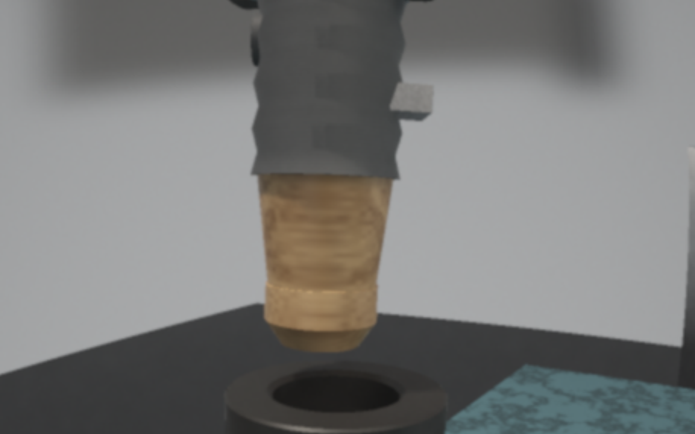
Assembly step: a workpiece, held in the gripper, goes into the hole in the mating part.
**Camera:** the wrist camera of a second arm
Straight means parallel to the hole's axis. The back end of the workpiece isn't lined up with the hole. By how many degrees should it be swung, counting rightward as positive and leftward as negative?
-2°

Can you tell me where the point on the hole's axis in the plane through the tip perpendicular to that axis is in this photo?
[336, 347]

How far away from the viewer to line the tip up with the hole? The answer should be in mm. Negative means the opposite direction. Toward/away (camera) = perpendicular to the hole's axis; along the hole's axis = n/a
-3.6

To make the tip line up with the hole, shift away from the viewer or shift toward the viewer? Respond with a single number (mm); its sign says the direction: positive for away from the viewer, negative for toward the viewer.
-3.6

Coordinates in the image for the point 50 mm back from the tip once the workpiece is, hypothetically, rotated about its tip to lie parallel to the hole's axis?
[322, 28]

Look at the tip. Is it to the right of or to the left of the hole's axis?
Left

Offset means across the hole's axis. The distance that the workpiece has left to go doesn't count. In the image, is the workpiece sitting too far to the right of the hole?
No

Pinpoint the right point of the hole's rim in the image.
[399, 389]

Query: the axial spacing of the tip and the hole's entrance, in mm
6.7 mm

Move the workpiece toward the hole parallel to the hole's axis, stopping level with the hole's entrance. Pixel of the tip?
[319, 382]

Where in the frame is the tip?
[319, 342]

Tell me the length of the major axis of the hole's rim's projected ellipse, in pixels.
128 px

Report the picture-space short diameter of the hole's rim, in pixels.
40 px

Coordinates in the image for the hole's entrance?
[336, 388]

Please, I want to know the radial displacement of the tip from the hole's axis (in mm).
4.5 mm
